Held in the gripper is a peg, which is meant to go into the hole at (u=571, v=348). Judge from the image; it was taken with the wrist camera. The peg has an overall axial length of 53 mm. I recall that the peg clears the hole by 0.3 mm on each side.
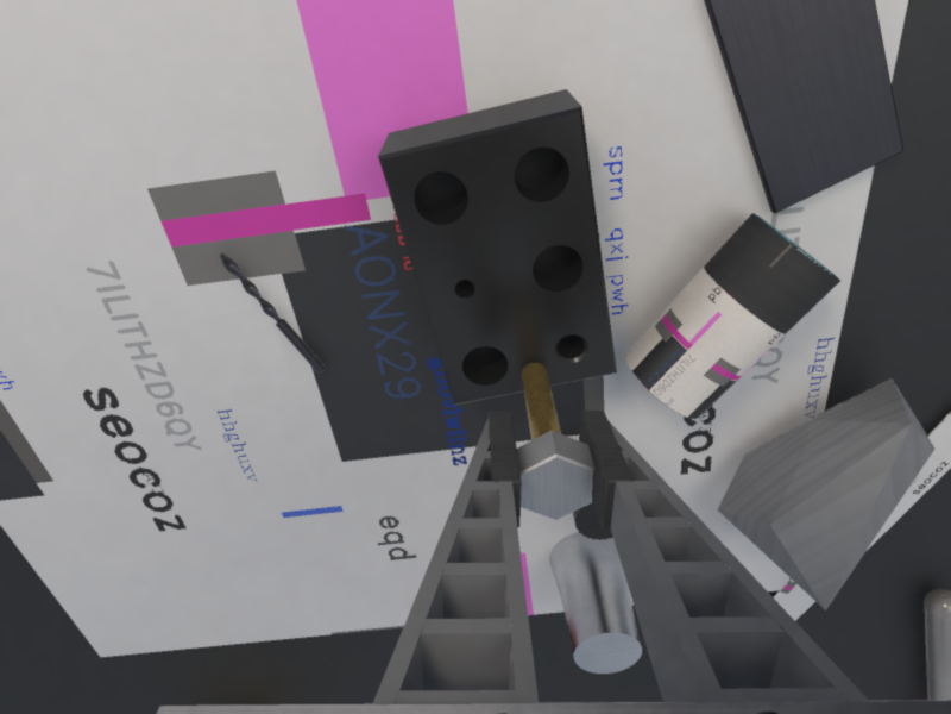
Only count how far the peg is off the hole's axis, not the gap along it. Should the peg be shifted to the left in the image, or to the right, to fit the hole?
It should be shifted to the right.
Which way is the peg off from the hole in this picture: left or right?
left
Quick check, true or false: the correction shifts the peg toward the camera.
True
